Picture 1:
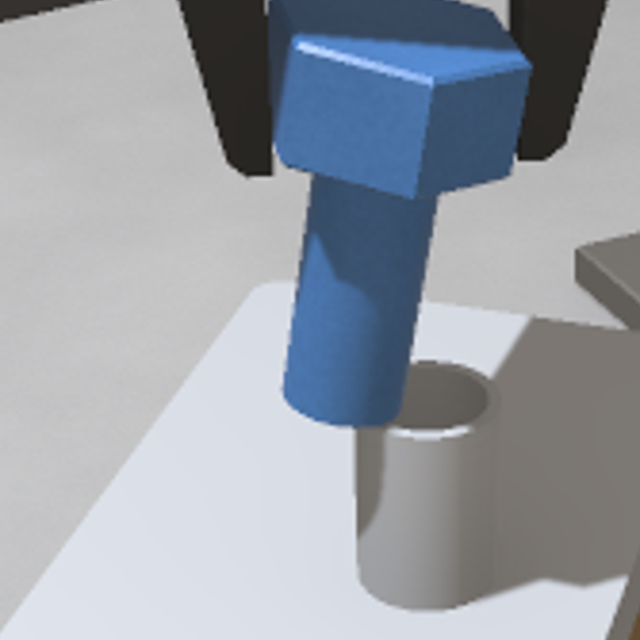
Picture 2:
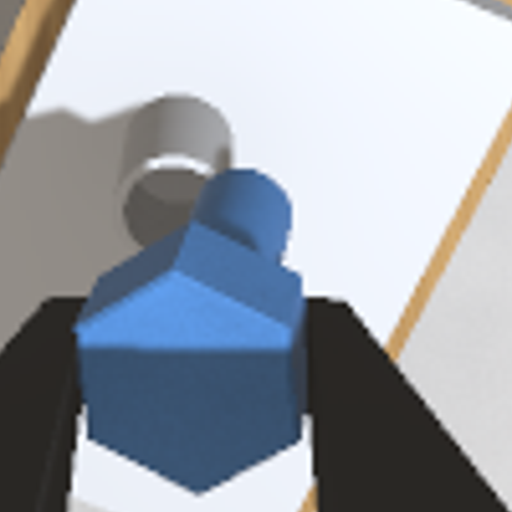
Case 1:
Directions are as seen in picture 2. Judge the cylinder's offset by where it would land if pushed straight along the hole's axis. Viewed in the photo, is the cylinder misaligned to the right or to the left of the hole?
Right
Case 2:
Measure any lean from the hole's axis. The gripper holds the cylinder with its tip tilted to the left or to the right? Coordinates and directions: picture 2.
The tip is tilted to the right.
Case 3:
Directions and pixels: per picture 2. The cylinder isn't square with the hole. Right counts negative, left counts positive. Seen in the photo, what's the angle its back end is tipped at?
10°
